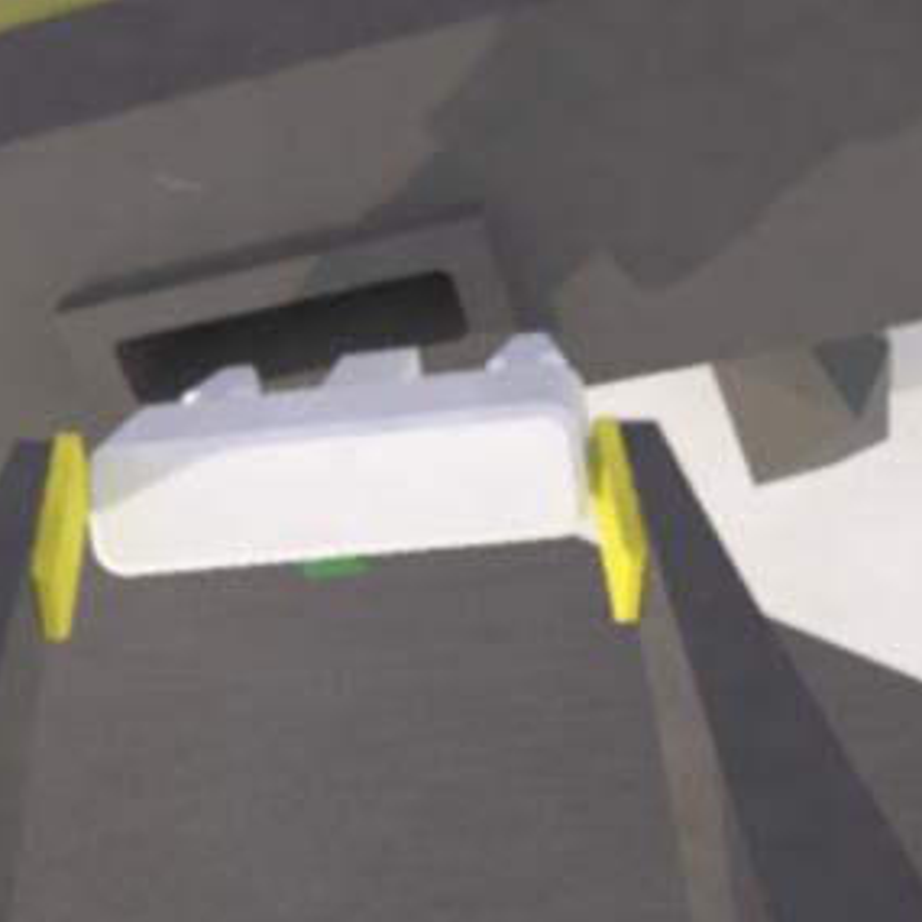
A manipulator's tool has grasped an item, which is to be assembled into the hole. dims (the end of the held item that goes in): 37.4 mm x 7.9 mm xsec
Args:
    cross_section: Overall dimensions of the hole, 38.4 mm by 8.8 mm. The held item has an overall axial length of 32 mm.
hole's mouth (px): (287, 339)
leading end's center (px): (386, 389)
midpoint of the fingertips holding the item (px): (337, 455)
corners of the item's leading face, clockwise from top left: (219, 369), (548, 332), (559, 410), (231, 444)
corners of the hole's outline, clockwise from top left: (108, 342), (448, 265), (474, 337), (139, 407)
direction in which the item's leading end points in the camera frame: [0.18, -0.11, 0.98]
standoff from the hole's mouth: 7 mm
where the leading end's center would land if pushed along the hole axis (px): (394, 347)
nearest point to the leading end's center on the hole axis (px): (275, 380)
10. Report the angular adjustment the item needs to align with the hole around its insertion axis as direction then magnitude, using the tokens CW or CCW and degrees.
CCW 6.9
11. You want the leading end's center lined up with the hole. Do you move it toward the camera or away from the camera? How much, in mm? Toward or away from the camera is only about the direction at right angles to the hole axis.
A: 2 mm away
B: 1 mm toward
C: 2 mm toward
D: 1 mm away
A
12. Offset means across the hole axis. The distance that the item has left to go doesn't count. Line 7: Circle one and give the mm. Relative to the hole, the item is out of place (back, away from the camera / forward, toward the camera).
Forward, toward the camera, 2 mm
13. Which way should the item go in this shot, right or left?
It should go left.
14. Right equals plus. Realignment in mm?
-11 mm
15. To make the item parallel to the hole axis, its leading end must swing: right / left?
left
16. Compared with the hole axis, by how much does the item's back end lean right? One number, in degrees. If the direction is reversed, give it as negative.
-6.7
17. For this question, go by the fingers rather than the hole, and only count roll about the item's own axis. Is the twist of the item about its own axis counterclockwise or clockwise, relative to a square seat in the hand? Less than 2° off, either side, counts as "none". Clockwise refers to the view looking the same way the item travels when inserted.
counterclockwise
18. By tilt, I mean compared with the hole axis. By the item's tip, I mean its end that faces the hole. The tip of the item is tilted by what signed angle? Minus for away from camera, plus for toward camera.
-19.5°
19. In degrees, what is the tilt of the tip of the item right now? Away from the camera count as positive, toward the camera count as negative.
+19.5°
